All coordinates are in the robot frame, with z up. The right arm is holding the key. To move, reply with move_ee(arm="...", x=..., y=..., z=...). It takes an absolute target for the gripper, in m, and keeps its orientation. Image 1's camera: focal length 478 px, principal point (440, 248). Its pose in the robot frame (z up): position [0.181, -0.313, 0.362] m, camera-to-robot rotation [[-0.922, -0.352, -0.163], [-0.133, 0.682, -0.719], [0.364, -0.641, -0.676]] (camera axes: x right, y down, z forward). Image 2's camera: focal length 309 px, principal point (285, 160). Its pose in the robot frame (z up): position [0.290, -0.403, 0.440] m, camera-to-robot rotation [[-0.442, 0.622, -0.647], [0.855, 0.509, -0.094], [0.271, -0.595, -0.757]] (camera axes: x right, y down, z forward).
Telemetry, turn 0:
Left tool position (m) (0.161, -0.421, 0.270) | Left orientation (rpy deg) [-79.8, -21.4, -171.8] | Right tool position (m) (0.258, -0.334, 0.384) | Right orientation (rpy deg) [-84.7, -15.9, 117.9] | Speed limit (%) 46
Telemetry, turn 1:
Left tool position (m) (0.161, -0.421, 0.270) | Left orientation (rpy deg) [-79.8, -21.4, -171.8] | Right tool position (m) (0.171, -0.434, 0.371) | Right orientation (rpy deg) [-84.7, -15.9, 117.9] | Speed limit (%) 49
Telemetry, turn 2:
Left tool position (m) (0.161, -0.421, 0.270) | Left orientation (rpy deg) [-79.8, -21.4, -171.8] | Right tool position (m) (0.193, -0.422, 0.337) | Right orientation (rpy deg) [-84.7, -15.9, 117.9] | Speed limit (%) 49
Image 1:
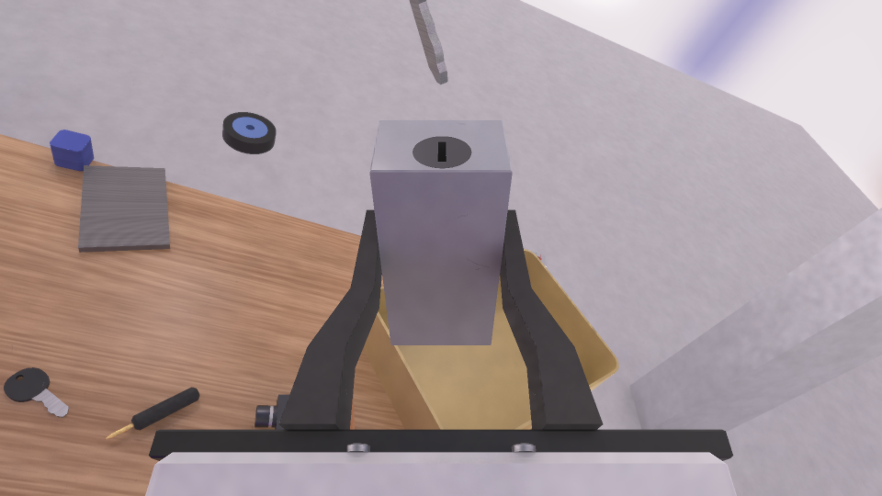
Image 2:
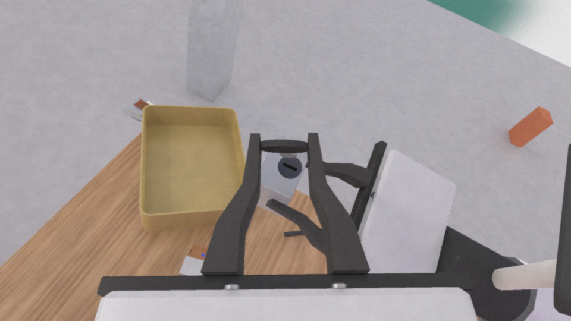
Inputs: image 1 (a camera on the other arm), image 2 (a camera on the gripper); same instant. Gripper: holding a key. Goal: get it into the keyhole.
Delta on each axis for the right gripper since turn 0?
(-0.065, -0.088, -0.047)
